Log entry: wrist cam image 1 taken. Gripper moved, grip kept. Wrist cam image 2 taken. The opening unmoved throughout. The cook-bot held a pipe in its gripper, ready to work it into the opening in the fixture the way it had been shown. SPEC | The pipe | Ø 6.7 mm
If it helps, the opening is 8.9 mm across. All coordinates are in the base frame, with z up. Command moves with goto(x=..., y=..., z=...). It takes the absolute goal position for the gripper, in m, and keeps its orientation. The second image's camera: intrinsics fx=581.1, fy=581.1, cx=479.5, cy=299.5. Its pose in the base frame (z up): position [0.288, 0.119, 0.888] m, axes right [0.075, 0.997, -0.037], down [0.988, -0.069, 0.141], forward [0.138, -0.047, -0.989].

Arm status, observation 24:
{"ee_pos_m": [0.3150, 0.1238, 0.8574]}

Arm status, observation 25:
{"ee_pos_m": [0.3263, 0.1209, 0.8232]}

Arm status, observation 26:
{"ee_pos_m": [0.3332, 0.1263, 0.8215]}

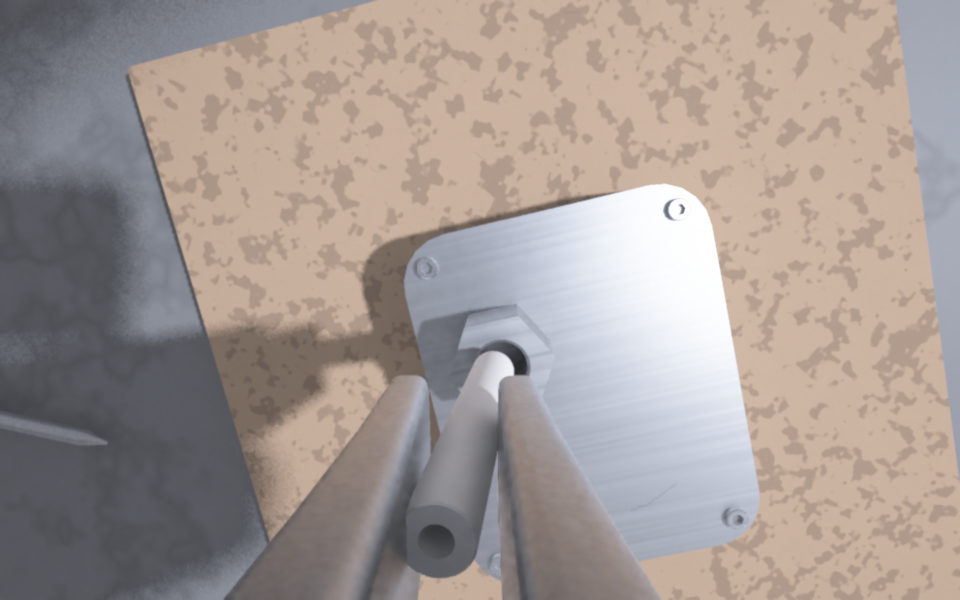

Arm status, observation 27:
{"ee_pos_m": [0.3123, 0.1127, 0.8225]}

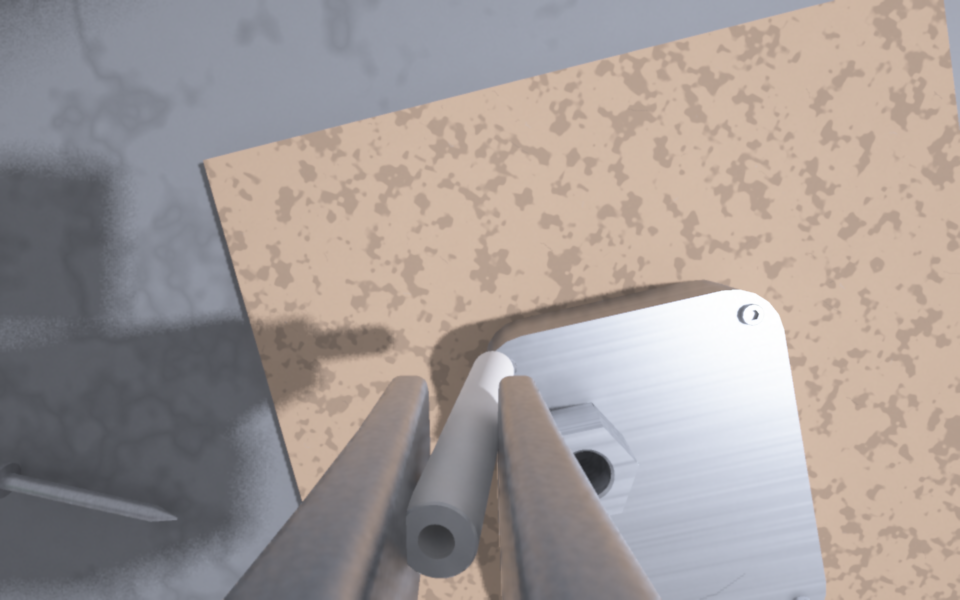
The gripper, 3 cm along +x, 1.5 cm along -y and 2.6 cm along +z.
goto(x=0.3423, y=0.0977, z=0.8485)
